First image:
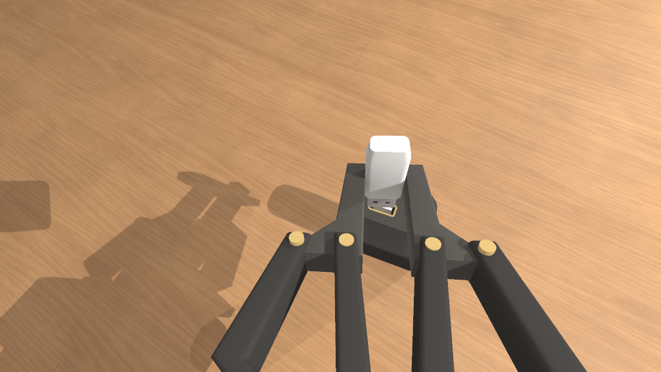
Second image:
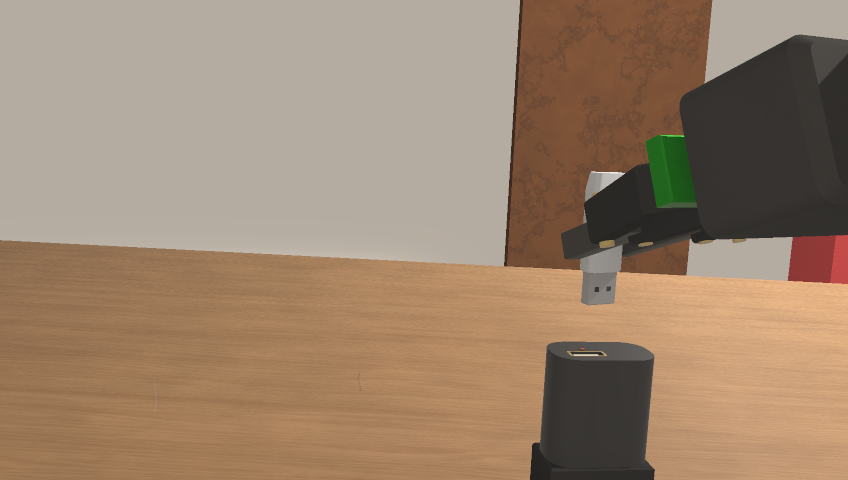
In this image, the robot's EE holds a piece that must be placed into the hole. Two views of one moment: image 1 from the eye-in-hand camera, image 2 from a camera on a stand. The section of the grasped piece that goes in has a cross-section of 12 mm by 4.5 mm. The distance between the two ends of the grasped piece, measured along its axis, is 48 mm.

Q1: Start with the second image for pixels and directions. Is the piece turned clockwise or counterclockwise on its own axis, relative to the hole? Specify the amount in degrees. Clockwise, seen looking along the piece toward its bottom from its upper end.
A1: 18° counterclockwise
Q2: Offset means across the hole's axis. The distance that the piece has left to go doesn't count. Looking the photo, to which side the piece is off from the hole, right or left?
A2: Right
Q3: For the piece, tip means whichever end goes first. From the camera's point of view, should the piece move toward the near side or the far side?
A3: Toward the far side.
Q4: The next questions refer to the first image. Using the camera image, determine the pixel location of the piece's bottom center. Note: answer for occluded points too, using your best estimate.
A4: (380, 202)
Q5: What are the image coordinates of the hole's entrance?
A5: (382, 207)
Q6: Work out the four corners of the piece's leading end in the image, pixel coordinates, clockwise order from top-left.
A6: (367, 197), (394, 198), (394, 207), (367, 206)
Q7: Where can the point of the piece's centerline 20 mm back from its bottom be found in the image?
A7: (383, 182)
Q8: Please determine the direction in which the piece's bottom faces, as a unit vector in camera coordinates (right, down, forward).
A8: [0.08, 0.44, 0.89]
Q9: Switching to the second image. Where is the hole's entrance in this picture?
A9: (586, 353)
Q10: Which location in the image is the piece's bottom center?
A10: (597, 303)
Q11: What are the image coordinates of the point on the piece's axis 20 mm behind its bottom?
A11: (601, 249)
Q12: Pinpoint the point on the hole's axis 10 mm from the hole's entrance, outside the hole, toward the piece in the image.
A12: (588, 327)
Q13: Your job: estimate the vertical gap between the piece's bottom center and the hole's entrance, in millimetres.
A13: 21
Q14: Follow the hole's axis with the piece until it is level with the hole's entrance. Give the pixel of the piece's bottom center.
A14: (593, 359)
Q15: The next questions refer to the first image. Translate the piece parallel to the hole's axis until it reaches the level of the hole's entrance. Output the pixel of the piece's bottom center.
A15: (378, 219)
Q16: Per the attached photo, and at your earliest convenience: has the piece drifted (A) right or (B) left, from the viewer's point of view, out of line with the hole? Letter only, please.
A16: B
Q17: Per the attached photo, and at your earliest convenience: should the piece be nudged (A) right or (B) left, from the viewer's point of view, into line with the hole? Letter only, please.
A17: A
